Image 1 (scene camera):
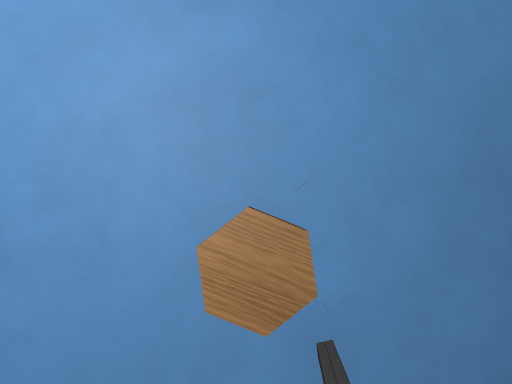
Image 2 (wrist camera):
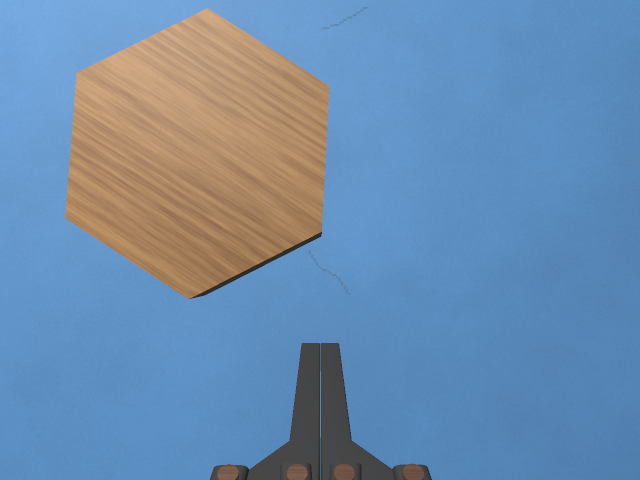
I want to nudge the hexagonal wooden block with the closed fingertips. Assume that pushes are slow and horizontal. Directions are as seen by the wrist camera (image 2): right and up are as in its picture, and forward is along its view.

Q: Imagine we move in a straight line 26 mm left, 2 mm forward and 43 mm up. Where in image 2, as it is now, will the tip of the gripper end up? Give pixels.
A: [236, 218]

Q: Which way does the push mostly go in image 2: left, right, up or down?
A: up

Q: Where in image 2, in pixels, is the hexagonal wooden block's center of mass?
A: [206, 159]

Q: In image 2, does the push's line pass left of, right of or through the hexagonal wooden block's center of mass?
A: Through it

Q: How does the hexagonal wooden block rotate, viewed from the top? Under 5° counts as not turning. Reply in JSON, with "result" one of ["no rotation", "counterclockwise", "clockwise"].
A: {"result": "no rotation"}

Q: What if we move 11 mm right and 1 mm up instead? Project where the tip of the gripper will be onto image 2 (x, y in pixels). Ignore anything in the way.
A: [355, 360]

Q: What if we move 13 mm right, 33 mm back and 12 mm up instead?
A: [373, 346]
